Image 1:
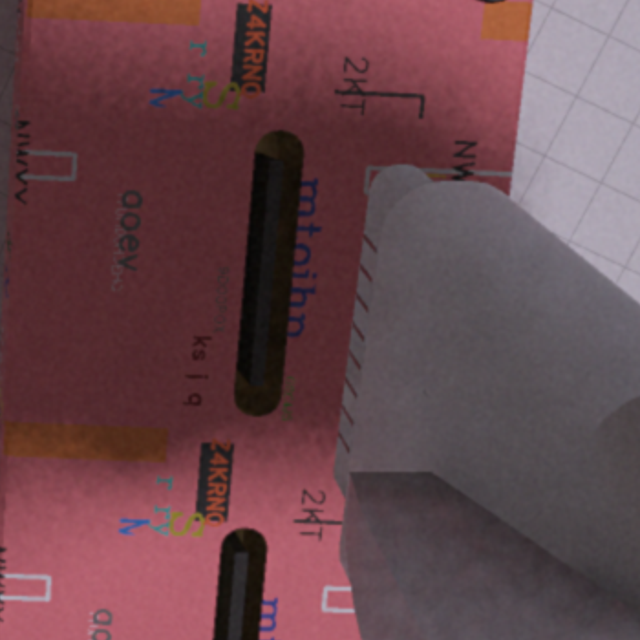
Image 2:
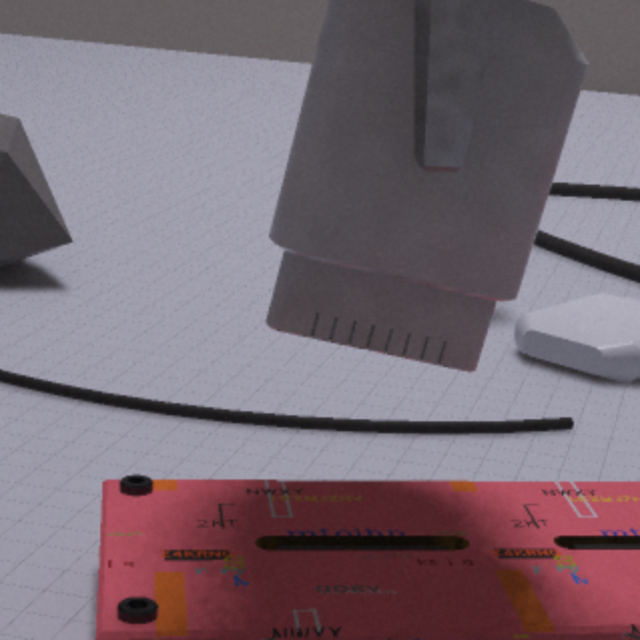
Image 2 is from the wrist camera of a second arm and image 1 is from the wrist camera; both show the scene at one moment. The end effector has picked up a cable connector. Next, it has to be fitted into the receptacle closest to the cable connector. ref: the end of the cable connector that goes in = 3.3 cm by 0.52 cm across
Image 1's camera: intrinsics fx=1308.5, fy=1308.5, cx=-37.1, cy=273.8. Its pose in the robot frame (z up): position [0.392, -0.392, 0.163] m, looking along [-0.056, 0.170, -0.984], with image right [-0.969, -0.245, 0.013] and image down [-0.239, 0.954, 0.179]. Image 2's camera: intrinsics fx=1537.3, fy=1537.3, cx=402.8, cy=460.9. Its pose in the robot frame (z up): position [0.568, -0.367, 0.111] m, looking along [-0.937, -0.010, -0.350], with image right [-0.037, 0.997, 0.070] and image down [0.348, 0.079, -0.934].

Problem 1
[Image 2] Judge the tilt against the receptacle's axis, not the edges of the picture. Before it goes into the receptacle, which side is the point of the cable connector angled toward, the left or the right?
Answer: It's angled toward the left.

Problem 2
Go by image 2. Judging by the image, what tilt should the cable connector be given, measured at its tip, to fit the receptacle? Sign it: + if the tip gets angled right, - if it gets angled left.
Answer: 11.6°

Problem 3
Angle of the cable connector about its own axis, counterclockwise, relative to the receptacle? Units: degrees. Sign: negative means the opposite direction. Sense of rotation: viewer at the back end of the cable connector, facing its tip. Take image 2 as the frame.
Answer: 2.5

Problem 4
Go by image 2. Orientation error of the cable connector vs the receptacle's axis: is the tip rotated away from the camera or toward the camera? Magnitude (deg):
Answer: 2.4 deg toward

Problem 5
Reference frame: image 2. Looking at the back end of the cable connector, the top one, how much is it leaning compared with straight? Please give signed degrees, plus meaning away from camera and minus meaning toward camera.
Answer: +2.4°

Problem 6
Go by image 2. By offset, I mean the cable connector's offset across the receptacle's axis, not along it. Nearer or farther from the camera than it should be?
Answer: farther

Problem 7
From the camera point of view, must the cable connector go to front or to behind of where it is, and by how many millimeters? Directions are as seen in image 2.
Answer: To front, 2.6 mm

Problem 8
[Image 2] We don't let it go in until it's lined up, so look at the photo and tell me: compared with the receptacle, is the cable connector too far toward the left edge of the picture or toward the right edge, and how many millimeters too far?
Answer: Toward the left edge, 0.6 mm

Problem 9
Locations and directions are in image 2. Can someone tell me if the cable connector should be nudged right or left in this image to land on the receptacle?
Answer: It should be nudged right.
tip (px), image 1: [377, 335]
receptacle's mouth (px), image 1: [268, 276]
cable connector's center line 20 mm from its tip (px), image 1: [455, 443]
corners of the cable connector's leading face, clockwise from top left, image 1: [371, 166], [430, 166], [383, 488], [330, 488]
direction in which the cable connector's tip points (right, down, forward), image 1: [-0.01, -0.38, 0.93]
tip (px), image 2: [372, 347]
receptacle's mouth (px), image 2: [363, 542]
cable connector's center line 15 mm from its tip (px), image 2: [399, 251]
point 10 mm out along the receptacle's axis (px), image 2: [367, 482]
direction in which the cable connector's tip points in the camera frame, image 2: [-0.27, 0.92, 0.30]
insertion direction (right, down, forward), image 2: [-0.07, 0.93, 0.35]
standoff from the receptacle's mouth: 30.7 mm
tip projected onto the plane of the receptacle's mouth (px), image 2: [359, 536]
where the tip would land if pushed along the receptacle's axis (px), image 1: [291, 275]
